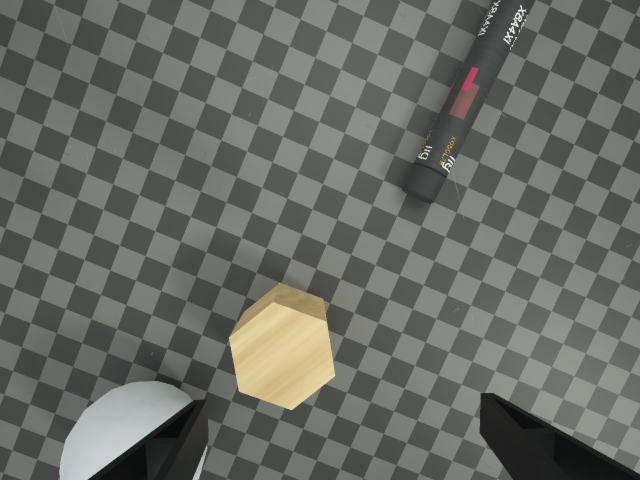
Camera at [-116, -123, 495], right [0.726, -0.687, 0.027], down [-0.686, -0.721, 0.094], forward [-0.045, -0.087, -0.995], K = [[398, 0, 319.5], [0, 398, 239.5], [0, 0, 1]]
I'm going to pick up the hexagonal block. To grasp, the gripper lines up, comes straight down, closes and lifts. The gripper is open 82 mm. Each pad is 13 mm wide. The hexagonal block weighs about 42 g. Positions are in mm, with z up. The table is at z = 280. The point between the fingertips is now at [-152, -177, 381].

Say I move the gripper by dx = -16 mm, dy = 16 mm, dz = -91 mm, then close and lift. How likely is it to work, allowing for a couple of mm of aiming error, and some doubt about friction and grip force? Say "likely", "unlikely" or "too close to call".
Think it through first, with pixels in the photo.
Open fingertips: [208, 324] and [364, 322]
Their height above the table: 10 mm
Way in: clear.
The fingers overlap it by 32 mm from their tips.
Width at the pads: 45 mm
Once gripped, the pads press on it head-on.
Weight: about 42 g
Center of mass: [285, 340], 6 mm horizontally from the middle of where it's gripped
The pads can hold that.
Answer: likely

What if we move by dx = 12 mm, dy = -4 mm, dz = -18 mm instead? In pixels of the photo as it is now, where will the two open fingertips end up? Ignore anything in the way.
[255, 375] and [490, 370]

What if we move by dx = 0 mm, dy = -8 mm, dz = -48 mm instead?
[250, 370] and [443, 366]

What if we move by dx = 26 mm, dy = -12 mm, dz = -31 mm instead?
[300, 350] and [515, 346]

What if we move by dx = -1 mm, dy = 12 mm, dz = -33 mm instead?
[203, 352] and [419, 348]
